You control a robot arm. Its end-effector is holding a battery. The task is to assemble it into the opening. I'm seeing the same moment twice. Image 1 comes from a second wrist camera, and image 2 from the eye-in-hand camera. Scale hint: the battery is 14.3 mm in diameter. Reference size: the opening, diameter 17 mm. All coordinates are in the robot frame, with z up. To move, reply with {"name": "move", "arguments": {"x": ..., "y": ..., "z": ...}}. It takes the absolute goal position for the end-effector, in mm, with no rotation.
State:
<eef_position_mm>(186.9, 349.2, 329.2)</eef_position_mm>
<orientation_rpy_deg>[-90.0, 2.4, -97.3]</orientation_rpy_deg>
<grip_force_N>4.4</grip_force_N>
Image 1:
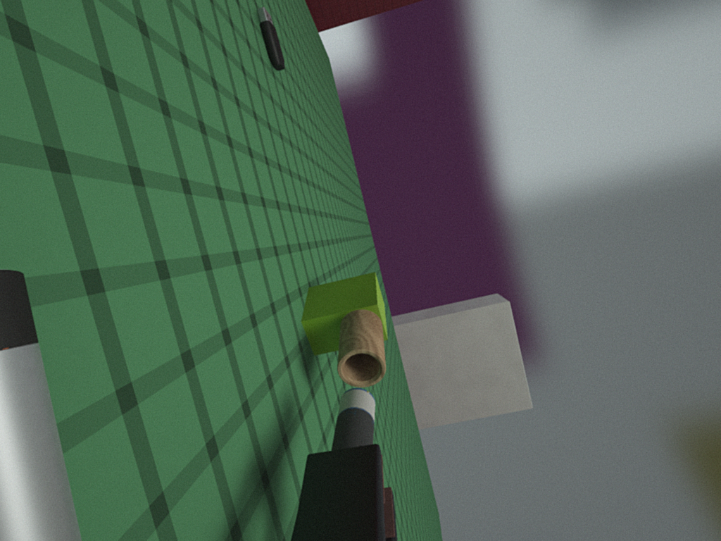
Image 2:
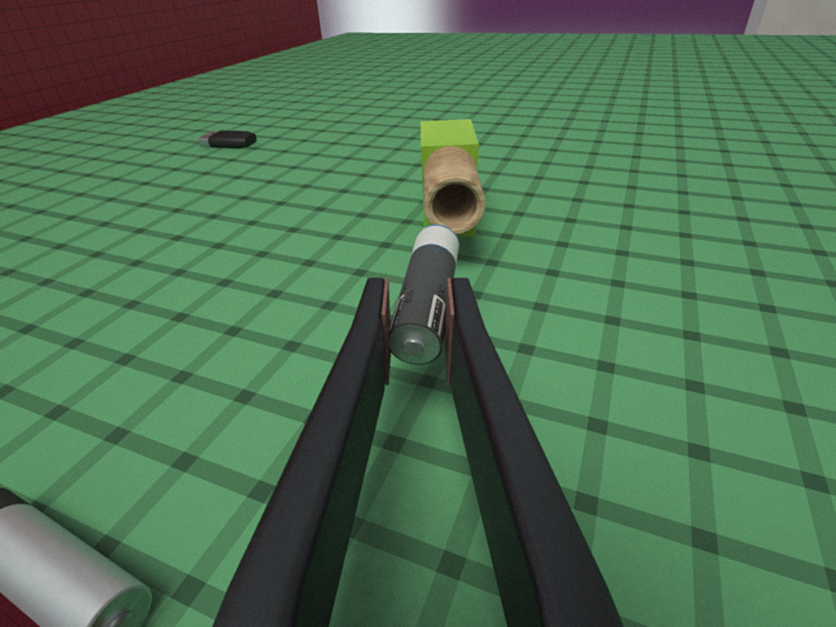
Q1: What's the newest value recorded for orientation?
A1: [-90.0, 2.4, -97.3]
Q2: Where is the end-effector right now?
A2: (186.9, 349.2, 329.2)
